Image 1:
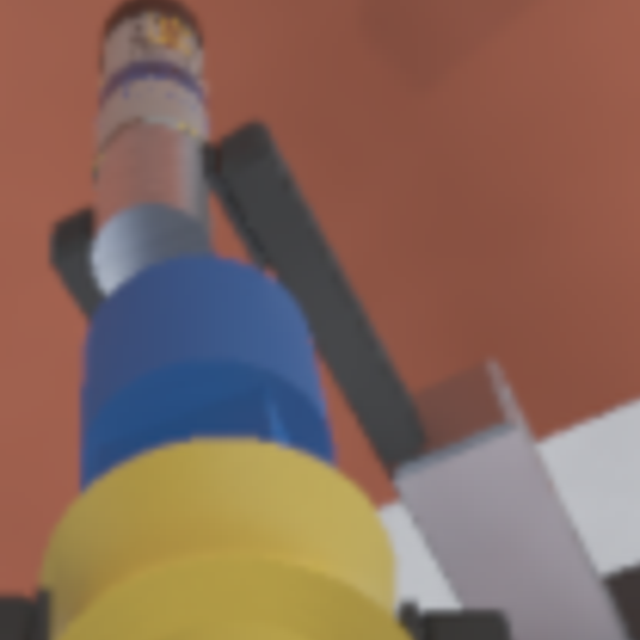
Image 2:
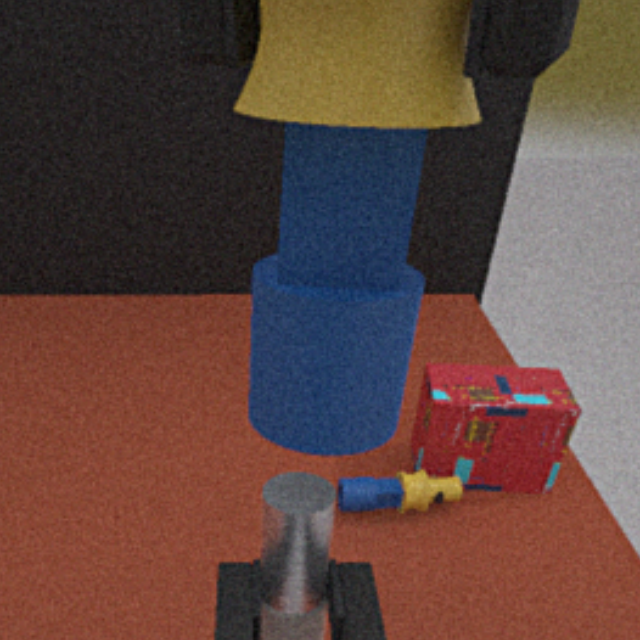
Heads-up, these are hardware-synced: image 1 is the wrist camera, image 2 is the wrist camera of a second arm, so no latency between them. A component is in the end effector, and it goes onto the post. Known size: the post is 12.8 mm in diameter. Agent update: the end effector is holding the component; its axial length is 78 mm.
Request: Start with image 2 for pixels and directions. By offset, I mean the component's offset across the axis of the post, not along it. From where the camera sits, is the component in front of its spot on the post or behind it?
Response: in front

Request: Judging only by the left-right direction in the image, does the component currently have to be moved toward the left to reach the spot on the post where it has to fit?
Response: Yes
